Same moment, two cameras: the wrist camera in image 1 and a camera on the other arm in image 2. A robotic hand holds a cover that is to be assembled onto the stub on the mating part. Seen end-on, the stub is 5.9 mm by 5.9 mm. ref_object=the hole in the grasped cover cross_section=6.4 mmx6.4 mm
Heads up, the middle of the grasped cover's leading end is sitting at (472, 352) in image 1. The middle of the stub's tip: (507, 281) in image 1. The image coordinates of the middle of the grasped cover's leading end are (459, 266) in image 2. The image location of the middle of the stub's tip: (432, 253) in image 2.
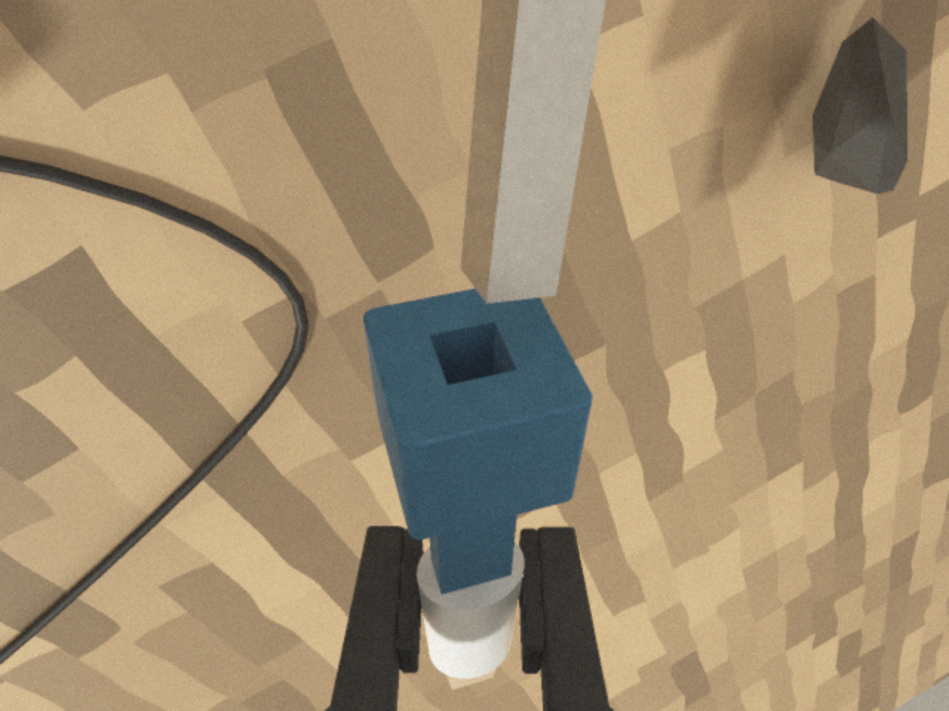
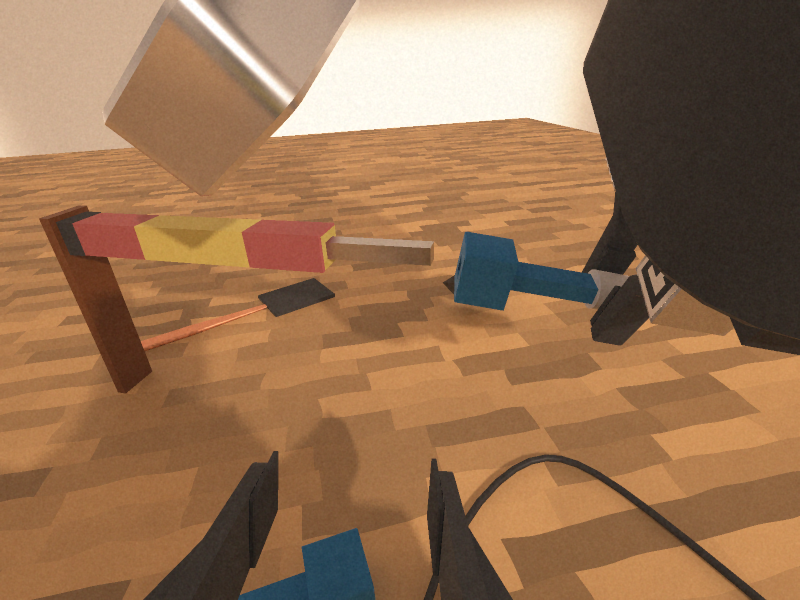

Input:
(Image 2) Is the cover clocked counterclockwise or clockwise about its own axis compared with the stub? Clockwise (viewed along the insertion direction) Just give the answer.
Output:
counterclockwise
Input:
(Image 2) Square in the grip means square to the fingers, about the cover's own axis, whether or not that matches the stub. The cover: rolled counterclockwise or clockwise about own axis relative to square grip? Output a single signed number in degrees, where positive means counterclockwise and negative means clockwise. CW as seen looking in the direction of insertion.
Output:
-17
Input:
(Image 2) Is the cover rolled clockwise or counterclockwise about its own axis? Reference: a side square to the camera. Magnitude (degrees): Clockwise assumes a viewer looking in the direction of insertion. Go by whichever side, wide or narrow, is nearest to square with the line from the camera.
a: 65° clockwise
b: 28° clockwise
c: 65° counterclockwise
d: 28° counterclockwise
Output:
d
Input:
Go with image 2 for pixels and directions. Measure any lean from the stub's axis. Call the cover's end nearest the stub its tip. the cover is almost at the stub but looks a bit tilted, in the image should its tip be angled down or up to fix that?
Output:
its tip should be angled down.
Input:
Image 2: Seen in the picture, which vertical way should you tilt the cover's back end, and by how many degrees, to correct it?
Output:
Up, 6°
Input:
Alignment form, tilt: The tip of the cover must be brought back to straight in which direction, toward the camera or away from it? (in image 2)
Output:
The tip must be brought back 12° away from the camera.
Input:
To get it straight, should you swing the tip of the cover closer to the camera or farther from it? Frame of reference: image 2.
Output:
farther
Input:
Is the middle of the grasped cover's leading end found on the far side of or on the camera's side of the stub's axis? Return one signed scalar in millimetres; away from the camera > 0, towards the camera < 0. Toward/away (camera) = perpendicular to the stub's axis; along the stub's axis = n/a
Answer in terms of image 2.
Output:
0
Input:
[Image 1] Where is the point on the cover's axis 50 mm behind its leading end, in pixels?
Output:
(470, 595)
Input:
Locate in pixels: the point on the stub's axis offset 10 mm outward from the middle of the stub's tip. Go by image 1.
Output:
(494, 382)
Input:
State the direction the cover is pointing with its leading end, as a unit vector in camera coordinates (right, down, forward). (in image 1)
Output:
[0.01, -0.68, -0.74]
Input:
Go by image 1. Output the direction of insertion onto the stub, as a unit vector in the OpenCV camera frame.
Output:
[0.09, -0.82, -0.56]
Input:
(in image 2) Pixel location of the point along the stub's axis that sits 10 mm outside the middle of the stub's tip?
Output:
(463, 255)
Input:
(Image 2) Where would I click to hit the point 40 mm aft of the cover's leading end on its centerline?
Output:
(586, 288)
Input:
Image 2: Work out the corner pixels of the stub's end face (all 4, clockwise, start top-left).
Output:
(434, 241), (434, 258), (430, 265), (430, 248)
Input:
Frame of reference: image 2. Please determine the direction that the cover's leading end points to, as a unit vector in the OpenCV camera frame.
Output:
[-0.98, -0.17, 0.02]
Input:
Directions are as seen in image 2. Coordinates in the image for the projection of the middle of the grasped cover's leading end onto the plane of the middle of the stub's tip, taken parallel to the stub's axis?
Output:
(431, 264)
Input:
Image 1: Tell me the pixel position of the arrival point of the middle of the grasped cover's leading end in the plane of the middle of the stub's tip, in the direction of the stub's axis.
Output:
(480, 264)
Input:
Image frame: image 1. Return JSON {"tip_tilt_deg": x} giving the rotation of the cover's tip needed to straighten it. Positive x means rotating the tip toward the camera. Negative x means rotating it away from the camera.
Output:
{"tip_tilt_deg": -13}
